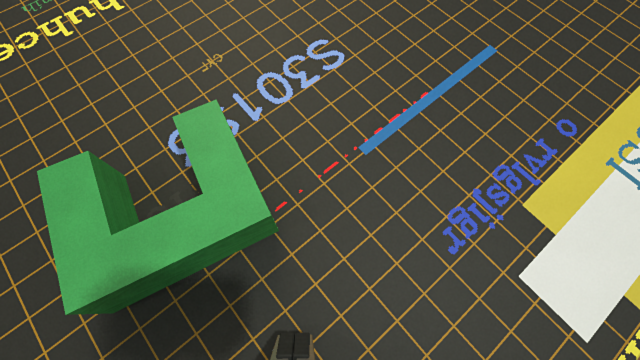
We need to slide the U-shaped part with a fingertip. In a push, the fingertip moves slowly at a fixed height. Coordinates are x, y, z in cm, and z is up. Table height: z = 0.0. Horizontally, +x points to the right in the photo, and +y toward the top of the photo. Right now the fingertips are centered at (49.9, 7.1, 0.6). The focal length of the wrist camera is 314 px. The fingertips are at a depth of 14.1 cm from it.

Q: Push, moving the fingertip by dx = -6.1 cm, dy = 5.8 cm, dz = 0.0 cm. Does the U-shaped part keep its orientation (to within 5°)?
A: Yes.

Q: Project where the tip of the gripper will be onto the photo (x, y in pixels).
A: (180, 222)
